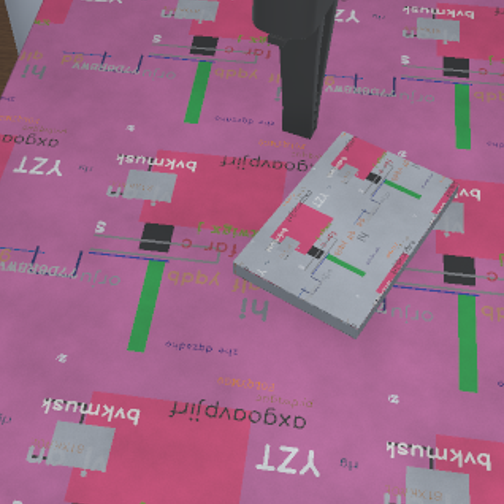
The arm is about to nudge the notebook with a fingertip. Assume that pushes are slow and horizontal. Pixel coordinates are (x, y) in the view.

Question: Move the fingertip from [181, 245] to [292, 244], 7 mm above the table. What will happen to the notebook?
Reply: It slides, and turns counterclockwise by about 15° (seen from above).
